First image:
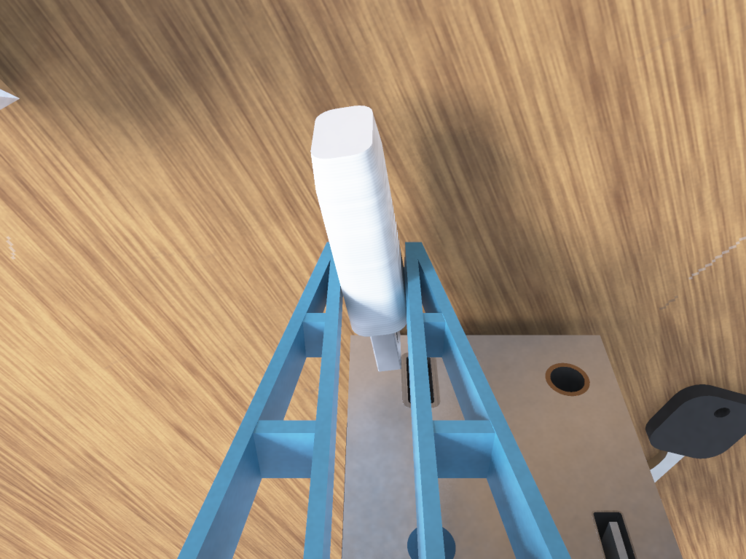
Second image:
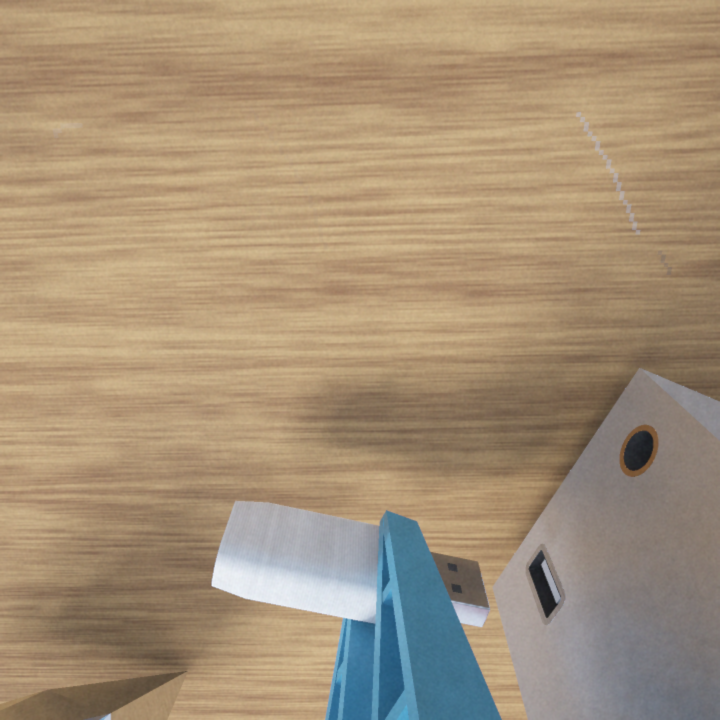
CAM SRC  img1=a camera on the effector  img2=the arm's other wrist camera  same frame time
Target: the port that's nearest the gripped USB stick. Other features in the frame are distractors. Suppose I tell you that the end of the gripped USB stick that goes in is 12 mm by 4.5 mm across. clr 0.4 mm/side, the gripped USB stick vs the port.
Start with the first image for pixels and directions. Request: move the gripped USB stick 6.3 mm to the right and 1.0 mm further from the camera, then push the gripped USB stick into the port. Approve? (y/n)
No. Tilt the gripped USB stick's back end 9° to the right, pivoting on its leading end. Then make that move, and slide it straight in.
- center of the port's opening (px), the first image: x=419, y=379
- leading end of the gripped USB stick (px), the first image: x=389, y=348
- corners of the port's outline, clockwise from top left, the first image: x=405, y=356, x=430, y=356, x=434, y=403, x=408, y=403
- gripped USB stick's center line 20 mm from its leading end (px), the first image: x=372, y=270
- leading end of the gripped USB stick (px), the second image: x=480, y=593
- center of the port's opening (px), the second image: x=544, y=582
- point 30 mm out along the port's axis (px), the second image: x=394, y=528
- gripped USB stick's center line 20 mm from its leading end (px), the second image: x=375, y=571
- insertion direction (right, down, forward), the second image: [0.92, 0.36, 0.13]
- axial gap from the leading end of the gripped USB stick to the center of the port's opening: 9.7 mm
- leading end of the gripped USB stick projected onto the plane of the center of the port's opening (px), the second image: x=527, y=609
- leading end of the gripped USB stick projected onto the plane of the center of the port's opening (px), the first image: x=388, y=381
